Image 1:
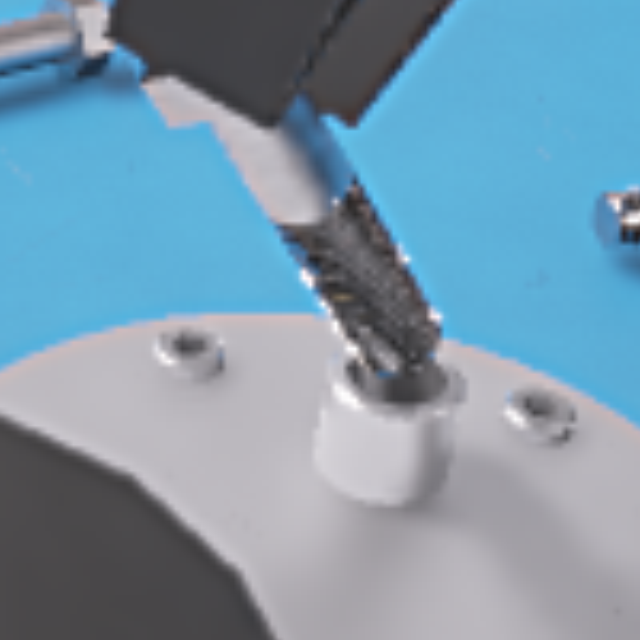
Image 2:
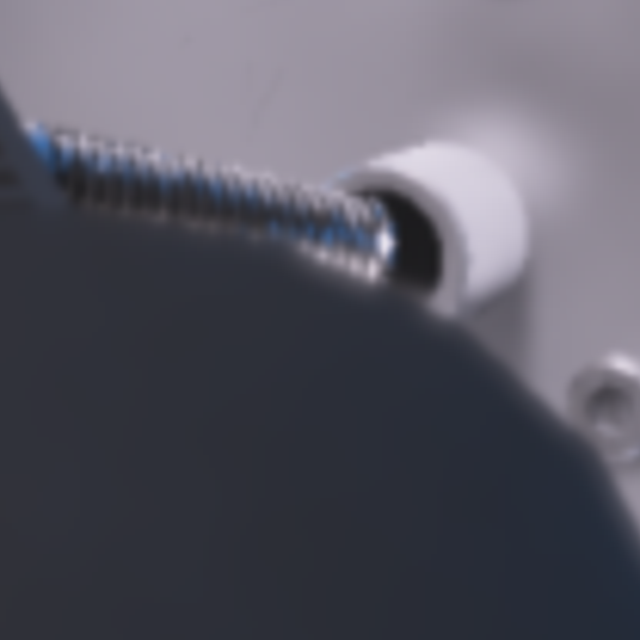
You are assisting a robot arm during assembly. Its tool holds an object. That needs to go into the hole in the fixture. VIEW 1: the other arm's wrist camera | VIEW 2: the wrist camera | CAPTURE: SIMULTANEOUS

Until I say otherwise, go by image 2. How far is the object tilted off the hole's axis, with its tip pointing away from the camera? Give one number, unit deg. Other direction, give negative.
-24
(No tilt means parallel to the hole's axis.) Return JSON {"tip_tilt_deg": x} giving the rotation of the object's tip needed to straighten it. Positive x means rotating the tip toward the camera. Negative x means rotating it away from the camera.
{"tip_tilt_deg": -24}
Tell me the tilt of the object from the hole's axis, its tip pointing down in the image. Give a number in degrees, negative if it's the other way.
26
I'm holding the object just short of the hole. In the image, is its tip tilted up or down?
Down
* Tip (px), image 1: (399, 342)
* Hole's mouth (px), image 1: (397, 375)
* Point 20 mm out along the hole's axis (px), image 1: (432, 182)
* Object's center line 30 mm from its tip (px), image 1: (281, 144)
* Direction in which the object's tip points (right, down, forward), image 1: [0.41, 0.49, 0.77]
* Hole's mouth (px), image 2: (381, 255)
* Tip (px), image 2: (359, 258)
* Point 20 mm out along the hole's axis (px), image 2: (232, 308)
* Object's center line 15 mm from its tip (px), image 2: (160, 216)
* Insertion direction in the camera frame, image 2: [0.42, -0.14, 0.90]
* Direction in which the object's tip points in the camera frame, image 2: [0.80, 0.18, 0.58]
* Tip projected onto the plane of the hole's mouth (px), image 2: (383, 250)
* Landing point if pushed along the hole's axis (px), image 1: (394, 373)
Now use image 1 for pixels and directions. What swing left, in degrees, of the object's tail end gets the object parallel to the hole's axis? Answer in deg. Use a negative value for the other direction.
-23
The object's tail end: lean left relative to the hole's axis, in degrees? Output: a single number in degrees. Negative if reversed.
23
